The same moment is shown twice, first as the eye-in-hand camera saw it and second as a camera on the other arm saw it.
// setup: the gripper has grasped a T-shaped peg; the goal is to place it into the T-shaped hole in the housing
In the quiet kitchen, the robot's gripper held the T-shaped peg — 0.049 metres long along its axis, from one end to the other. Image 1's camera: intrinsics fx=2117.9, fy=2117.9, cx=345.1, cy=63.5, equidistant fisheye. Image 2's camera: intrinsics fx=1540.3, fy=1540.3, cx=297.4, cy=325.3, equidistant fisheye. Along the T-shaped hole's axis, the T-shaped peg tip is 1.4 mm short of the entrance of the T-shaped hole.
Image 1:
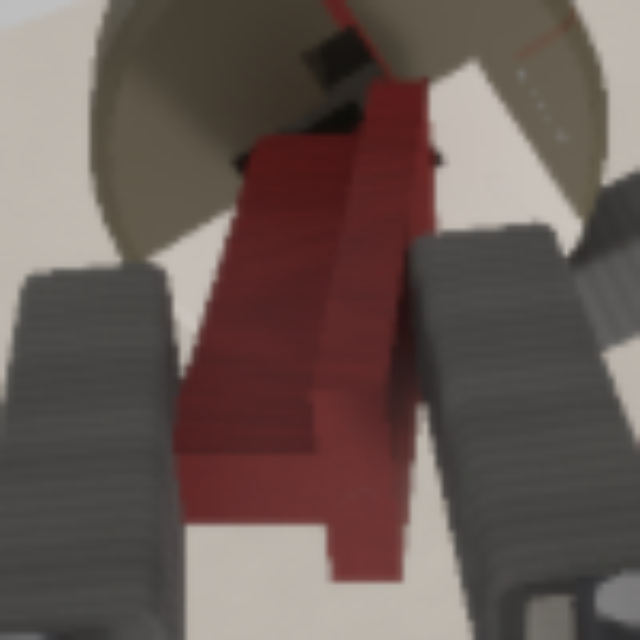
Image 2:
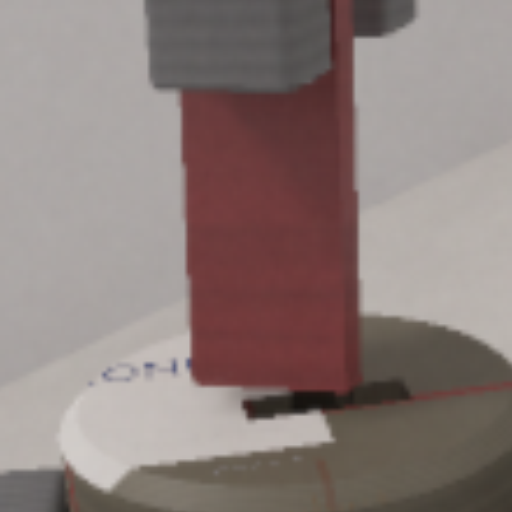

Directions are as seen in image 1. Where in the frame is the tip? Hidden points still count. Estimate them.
(345, 162)

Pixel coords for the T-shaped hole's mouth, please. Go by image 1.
(323, 141)

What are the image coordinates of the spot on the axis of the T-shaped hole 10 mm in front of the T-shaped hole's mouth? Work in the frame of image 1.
(333, 190)

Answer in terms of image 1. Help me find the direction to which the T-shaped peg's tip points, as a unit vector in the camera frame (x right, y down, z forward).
[0.09, -0.38, 0.92]

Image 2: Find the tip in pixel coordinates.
(295, 371)

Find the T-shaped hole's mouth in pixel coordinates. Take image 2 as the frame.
(317, 379)

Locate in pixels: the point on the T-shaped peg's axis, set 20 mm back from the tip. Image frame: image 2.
(288, 155)

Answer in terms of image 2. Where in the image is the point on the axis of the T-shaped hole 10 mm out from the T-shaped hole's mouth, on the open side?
(309, 278)

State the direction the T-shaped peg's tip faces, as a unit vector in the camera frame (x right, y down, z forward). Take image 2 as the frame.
[0.03, 0.98, 0.18]

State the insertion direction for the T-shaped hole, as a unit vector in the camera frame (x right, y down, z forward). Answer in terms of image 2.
[0.08, 0.94, 0.34]

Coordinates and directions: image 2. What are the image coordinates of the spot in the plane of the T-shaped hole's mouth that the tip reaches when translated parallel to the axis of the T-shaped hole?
(296, 385)

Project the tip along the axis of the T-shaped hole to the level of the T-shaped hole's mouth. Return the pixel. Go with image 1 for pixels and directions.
(344, 155)

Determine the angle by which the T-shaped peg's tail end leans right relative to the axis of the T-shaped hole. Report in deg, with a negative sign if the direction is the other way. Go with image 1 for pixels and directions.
-10

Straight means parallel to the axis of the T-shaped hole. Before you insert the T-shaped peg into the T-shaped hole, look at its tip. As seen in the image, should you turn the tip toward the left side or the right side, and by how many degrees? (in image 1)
The left side, 10 degrees

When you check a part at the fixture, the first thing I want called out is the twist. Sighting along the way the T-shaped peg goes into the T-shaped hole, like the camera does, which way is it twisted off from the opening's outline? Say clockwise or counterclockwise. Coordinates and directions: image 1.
clockwise

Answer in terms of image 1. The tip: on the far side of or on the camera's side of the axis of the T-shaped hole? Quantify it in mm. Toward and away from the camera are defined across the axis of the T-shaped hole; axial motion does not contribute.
far side, 1.6 mm

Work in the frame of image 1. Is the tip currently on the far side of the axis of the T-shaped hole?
yes
